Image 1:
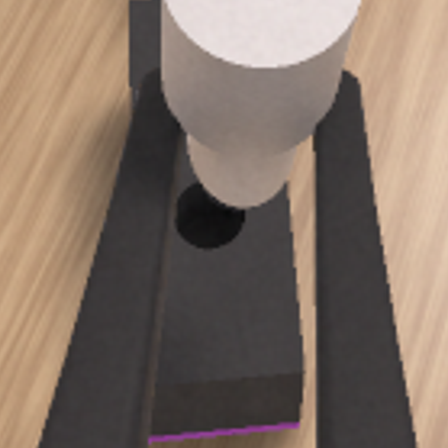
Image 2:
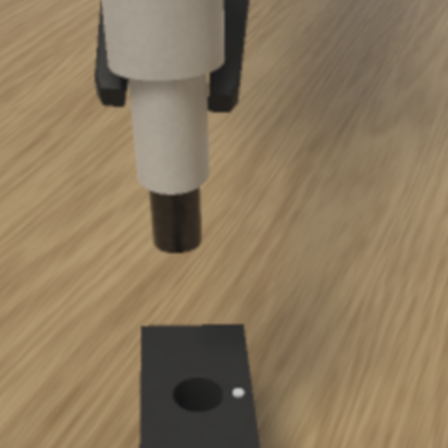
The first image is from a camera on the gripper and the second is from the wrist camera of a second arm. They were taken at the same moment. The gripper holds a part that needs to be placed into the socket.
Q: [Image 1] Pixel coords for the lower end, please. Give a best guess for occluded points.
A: (236, 175)

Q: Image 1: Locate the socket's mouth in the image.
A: (209, 213)

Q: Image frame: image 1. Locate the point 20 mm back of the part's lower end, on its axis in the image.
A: (245, 110)

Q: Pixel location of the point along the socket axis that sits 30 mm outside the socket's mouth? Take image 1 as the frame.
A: (203, 117)

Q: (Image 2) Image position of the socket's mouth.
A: (198, 394)

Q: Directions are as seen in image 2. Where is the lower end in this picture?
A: (177, 242)

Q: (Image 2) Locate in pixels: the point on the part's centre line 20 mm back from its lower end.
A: (170, 127)

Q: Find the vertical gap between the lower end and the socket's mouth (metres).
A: 0.029

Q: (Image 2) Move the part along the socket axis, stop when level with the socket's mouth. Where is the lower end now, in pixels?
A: (178, 370)

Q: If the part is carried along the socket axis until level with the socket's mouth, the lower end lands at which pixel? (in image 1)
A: (238, 264)

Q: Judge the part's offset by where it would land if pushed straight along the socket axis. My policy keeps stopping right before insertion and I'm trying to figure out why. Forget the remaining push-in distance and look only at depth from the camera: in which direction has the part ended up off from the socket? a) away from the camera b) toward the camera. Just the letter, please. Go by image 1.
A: b

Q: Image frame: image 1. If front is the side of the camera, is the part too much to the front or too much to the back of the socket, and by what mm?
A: Too much to the front, 7 mm.

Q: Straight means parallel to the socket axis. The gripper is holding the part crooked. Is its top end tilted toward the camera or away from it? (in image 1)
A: toward

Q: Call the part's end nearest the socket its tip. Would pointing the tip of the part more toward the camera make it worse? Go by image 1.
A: No
